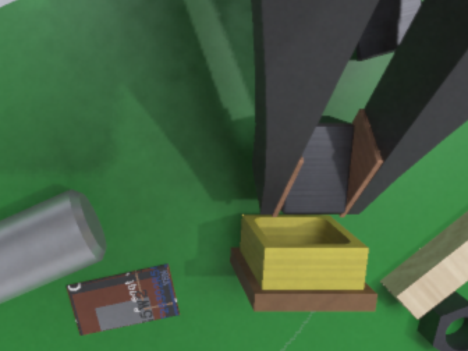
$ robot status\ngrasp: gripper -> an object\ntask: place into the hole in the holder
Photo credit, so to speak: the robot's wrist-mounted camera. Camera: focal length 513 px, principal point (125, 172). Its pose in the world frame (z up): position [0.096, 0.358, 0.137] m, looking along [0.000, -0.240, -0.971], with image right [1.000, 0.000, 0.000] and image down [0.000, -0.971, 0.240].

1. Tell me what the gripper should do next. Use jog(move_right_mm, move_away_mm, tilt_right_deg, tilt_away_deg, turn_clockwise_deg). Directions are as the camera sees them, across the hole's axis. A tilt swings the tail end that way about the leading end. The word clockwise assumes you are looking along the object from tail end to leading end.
jog(-0.4, -0.5, 0, 0, 0)
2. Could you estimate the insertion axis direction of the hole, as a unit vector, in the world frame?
[0.00, -1.00, 0.00]
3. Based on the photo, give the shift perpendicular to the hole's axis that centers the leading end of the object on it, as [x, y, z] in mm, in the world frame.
[-0.5, 0.0, 0.4]
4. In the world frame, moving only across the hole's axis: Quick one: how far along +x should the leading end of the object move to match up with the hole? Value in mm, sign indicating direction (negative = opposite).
-0.5
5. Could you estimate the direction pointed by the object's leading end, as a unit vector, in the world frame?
[0.00, -1.00, 0.00]
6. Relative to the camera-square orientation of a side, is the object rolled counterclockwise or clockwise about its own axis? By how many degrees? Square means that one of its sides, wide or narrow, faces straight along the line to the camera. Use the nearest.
counterclockwise, 20 degrees
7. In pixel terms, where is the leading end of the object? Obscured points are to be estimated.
(303, 205)
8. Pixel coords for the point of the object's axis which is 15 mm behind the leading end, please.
(308, 146)
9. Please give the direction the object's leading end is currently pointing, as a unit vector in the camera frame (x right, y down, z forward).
[0.00, 0.97, 0.24]
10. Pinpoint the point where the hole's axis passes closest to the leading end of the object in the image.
(301, 205)
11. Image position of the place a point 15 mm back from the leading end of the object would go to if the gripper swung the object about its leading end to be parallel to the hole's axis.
(308, 146)
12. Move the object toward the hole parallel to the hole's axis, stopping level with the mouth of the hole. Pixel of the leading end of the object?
(301, 229)
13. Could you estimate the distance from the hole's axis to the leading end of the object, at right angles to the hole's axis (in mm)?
0.6 mm
